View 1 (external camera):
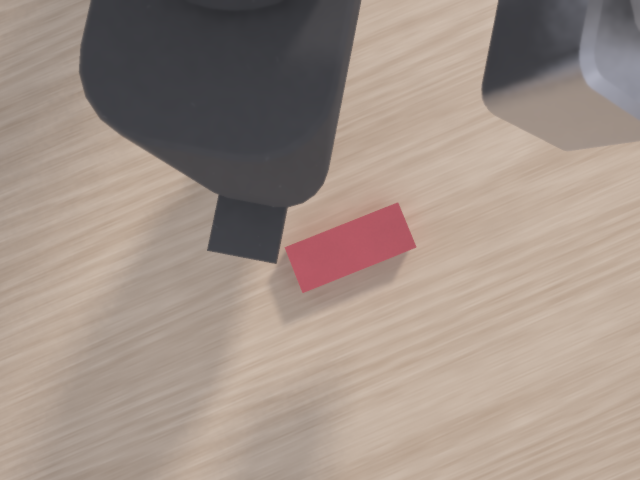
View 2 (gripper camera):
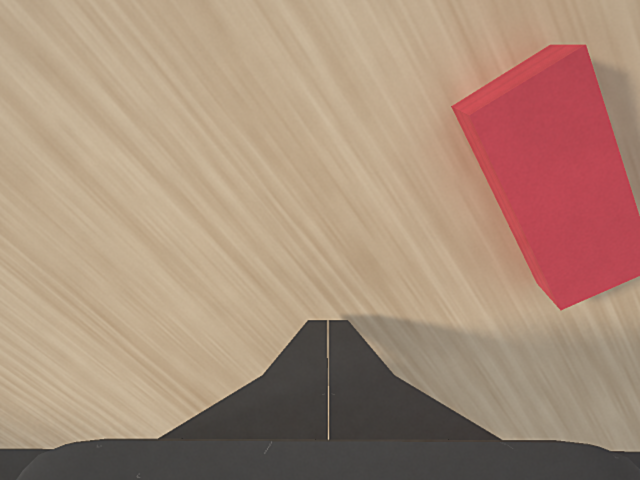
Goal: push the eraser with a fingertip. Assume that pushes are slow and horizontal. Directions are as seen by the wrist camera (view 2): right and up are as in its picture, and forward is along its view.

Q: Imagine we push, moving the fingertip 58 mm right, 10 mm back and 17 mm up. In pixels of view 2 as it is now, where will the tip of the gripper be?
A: [568, 261]

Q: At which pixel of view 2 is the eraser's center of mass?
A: [556, 189]

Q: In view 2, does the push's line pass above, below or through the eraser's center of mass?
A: Below it

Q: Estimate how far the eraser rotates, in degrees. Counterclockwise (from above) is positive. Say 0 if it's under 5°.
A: 24

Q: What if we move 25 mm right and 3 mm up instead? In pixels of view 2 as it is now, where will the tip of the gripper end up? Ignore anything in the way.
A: [420, 312]

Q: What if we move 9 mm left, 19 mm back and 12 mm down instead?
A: [286, 399]

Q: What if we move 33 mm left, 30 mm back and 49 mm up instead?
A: [159, 99]

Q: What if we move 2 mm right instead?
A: [336, 325]

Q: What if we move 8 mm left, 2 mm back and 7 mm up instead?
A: [295, 298]
